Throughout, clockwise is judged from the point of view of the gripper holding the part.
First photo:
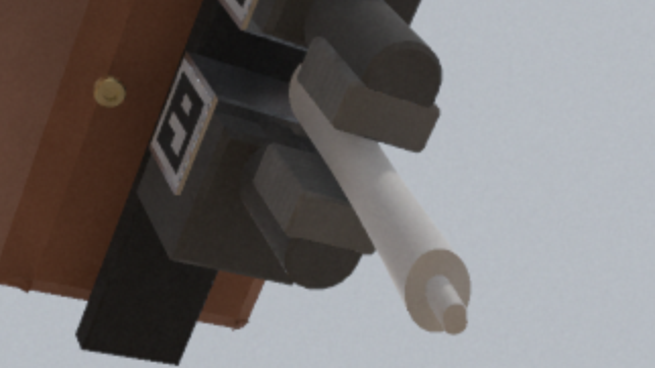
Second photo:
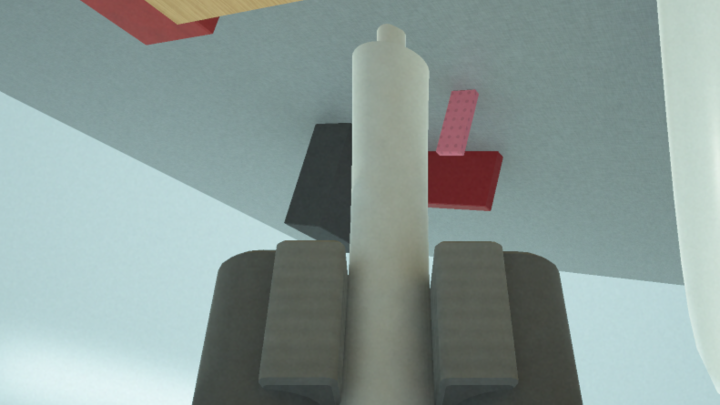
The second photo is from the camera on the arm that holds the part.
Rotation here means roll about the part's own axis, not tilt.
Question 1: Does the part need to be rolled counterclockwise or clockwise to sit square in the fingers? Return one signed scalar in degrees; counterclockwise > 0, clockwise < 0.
+32
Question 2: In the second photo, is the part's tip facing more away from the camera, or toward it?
Away
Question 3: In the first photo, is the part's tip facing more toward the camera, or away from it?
Toward
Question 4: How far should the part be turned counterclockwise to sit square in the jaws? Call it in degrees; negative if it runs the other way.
+32
